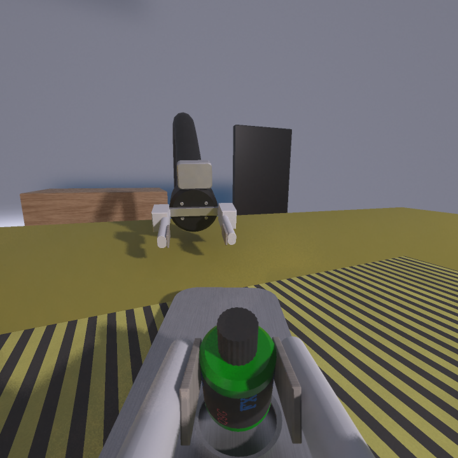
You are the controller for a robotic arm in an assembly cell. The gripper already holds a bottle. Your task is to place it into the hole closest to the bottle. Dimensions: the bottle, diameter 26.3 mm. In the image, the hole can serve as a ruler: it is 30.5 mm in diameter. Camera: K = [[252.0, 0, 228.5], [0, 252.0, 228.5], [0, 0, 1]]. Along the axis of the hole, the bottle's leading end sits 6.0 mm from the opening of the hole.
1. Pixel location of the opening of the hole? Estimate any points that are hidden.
(237, 412)
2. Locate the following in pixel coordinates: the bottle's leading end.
(237, 394)
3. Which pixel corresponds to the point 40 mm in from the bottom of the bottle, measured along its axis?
(237, 326)
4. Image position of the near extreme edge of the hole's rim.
(236, 454)
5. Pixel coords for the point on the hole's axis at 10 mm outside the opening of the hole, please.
(237, 391)
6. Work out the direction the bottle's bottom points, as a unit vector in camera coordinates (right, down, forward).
[0.02, 0.87, 0.50]
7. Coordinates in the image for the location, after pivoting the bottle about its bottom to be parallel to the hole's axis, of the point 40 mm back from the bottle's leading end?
(239, 302)
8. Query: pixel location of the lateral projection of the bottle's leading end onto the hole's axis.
(237, 399)
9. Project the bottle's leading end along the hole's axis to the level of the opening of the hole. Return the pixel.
(237, 407)
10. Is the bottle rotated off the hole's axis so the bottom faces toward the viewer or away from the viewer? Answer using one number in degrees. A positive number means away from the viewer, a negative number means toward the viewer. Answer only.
18
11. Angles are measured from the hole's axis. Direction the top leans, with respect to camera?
Toward the camera.
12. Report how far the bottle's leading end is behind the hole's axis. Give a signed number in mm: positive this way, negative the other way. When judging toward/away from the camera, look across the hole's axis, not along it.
2
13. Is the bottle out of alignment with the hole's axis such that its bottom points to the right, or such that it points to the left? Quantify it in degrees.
0 degrees
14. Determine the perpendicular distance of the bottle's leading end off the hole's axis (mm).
2 mm
